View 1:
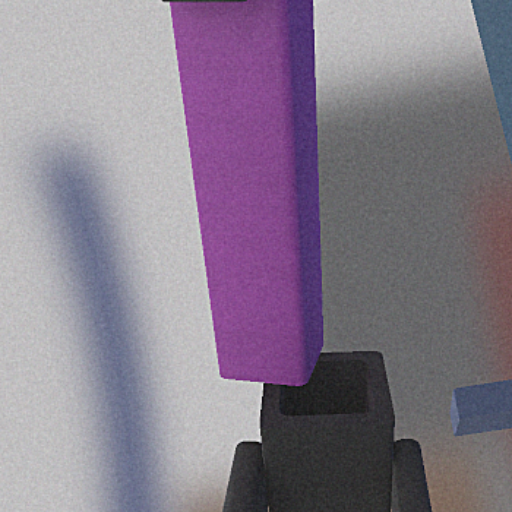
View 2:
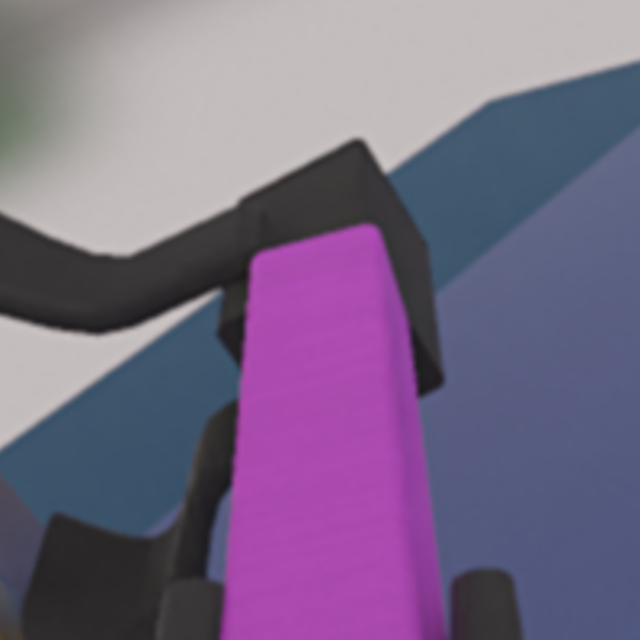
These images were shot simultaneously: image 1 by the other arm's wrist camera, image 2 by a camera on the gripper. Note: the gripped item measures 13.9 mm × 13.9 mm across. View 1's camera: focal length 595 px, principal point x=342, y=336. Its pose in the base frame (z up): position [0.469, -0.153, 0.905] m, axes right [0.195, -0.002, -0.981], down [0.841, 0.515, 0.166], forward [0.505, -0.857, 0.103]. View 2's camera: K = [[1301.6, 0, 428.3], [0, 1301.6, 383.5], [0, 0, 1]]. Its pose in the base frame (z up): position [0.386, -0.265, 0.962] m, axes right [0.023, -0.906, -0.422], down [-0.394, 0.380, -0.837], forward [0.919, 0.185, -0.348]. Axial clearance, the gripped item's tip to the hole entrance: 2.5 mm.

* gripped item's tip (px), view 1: x=273, y=358
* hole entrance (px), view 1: x=326, y=386
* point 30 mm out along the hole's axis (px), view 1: x=320, y=198
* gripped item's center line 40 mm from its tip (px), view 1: x=252, y=89
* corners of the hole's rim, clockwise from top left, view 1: x=282, y=362, x=367, y=359, x=375, y=412, x=278, y=416
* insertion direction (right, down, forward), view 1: [0.01, 0.86, 0.52]
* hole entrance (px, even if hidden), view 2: x=332, y=357
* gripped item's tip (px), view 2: x=331, y=295
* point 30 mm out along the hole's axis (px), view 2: x=330, y=527
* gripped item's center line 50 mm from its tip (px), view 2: x=340, y=615
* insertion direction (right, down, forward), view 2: [-0.06, -0.54, 0.84]
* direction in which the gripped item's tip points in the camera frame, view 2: [-0.08, -0.53, 0.84]
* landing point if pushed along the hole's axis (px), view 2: x=331, y=284
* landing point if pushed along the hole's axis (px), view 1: x=274, y=371

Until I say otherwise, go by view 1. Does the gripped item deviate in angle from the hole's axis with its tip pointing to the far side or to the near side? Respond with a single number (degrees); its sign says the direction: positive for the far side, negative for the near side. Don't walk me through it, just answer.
-1

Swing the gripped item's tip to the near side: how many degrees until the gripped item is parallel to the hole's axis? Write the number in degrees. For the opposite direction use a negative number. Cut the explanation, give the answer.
-1

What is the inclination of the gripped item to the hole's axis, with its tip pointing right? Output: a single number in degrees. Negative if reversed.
0

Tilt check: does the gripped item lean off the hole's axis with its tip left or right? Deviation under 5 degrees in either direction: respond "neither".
neither

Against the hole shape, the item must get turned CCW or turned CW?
CCW

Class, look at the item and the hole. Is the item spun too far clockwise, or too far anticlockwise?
clockwise

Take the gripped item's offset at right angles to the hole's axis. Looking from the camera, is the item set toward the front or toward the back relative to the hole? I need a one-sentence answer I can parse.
It is set toward the back.
